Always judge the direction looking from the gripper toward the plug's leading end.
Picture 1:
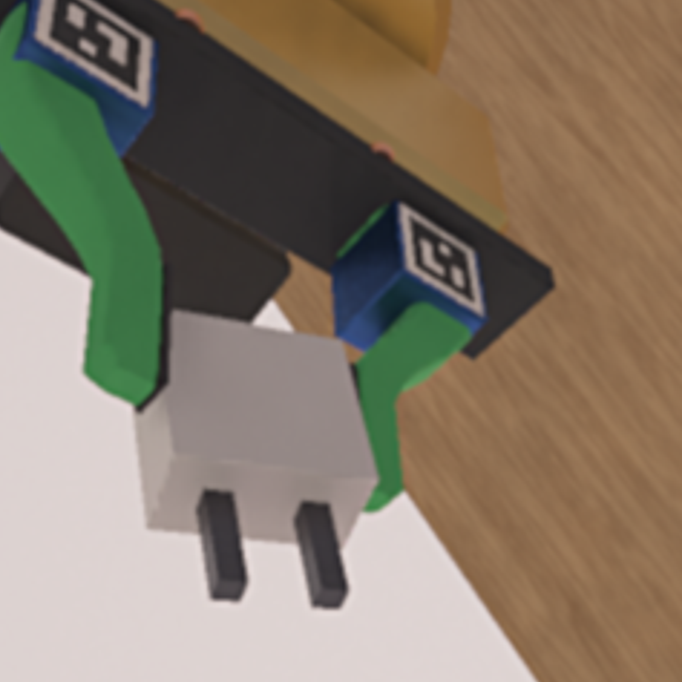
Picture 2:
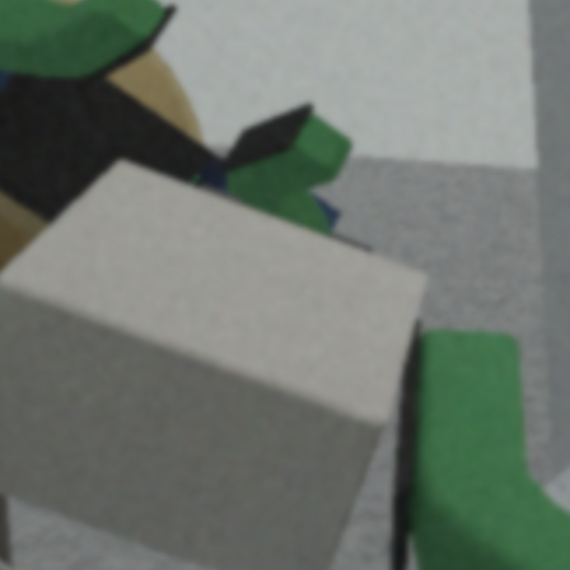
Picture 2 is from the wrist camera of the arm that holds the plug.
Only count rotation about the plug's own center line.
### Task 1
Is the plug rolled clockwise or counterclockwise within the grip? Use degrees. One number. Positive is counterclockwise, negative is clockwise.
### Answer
-18
